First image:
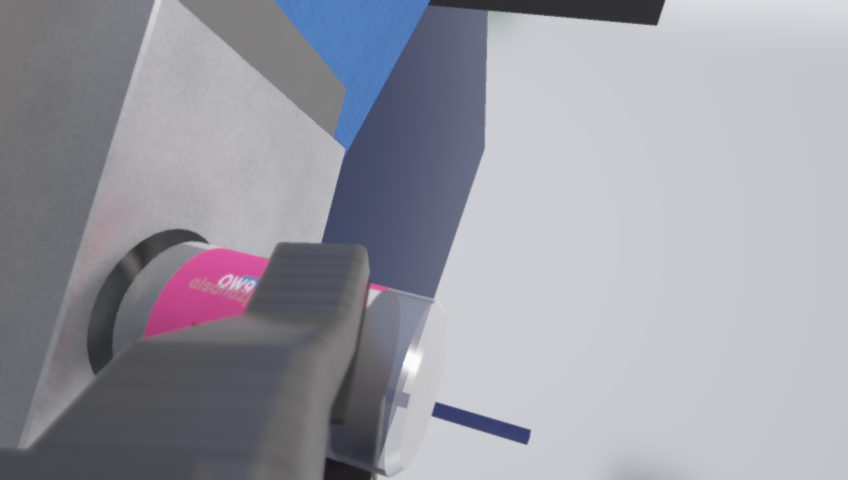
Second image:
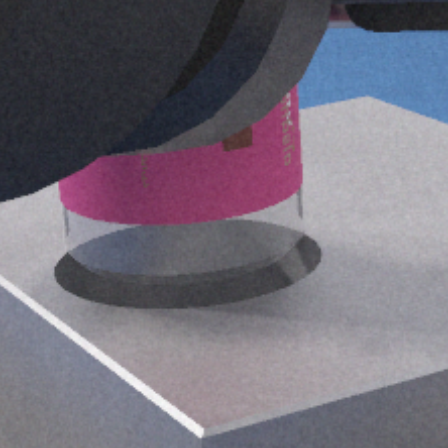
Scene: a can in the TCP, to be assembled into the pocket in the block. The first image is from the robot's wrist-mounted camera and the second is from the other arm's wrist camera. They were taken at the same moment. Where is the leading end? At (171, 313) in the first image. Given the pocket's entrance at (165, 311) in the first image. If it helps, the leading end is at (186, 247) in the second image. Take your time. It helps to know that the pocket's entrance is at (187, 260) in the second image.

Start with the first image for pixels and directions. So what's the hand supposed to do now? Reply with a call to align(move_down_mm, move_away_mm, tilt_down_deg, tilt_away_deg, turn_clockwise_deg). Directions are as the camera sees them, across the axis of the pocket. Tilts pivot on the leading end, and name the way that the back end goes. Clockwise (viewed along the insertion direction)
align(-0.2, 0.2, 0, 0, 0)
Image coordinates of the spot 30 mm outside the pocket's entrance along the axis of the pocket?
(288, 346)
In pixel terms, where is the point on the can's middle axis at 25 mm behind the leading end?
(273, 343)
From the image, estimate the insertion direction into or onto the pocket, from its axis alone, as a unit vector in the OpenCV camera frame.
[-0.95, -0.20, 0.24]
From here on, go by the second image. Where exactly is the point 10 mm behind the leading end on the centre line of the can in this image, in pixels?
(180, 176)
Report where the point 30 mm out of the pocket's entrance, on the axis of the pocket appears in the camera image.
(171, 44)
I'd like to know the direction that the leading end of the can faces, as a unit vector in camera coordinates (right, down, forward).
[0.07, 0.97, 0.22]
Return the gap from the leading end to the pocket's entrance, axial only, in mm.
1.9
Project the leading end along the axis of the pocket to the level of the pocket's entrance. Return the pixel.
(187, 261)
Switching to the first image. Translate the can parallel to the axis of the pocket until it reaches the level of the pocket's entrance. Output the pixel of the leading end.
(164, 311)
